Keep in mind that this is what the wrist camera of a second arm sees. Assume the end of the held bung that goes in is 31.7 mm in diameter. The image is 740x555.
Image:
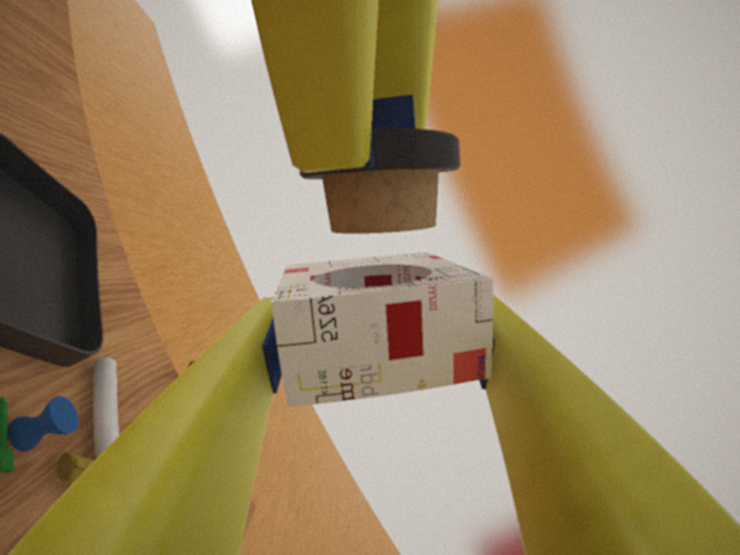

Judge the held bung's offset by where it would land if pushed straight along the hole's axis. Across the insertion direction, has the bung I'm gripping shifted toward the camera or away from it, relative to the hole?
It has shifted away from the camera.
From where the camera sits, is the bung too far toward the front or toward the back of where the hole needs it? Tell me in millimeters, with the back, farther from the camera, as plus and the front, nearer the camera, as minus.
+5.3 mm
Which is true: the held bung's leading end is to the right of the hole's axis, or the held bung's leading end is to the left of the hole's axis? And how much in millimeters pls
3.8 mm right
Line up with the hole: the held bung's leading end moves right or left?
left
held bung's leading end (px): [383, 227]
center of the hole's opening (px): [372, 274]
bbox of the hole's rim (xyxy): [313, 264, 431, 288]
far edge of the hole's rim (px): [373, 265]
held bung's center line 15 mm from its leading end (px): [380, 174]
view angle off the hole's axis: 79°
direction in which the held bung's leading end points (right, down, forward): [0.06, 0.98, 0.21]
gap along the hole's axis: 12.0 mm
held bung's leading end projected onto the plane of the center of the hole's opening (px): [386, 270]
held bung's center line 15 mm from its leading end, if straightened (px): [379, 174]
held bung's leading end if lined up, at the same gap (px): [369, 230]
